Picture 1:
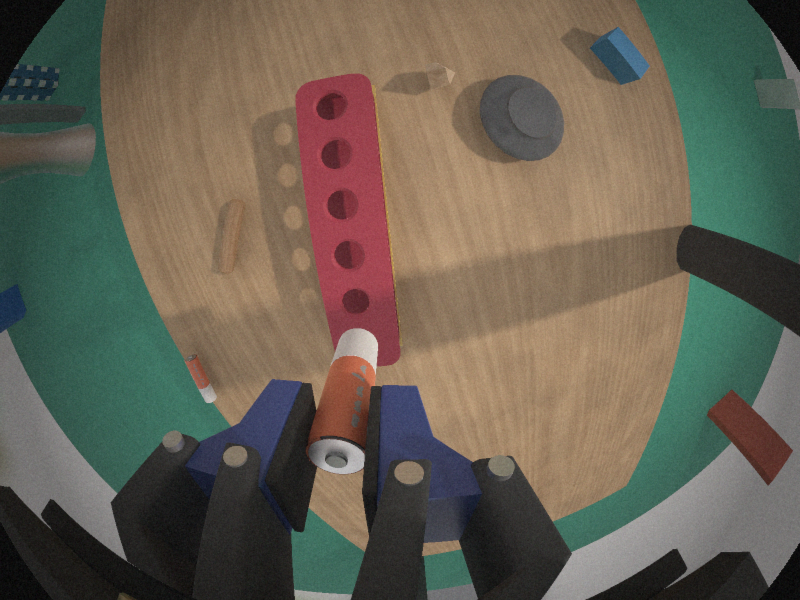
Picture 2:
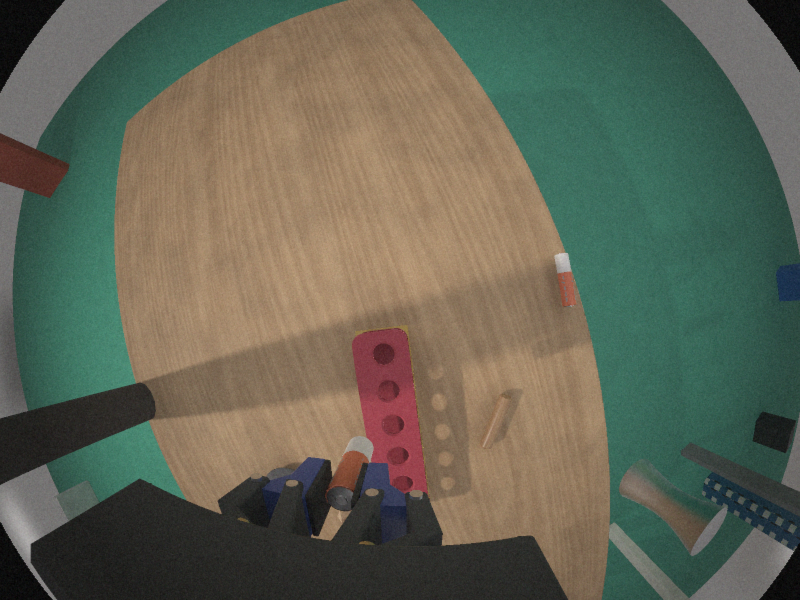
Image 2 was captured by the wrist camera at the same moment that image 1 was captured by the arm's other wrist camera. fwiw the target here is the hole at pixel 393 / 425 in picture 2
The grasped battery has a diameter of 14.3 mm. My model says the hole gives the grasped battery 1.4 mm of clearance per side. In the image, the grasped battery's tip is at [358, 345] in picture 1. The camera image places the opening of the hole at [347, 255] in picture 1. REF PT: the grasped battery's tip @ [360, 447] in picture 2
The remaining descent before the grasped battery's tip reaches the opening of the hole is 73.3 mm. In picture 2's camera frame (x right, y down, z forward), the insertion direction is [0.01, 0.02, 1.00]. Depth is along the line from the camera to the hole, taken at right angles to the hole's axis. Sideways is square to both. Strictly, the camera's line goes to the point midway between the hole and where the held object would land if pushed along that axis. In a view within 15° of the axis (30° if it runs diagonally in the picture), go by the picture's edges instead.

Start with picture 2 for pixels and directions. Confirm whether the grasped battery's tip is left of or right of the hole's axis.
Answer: left

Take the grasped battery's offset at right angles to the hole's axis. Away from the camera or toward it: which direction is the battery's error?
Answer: Toward the camera.

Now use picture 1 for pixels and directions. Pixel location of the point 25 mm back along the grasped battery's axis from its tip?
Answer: [349, 388]

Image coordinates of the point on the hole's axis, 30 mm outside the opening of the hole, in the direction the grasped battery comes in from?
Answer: [338, 269]

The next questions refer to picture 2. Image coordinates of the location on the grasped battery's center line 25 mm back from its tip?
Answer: [352, 469]

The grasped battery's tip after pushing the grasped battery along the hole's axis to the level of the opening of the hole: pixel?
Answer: [375, 406]

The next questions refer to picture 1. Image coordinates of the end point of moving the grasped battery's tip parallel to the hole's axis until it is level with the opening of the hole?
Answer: [372, 282]
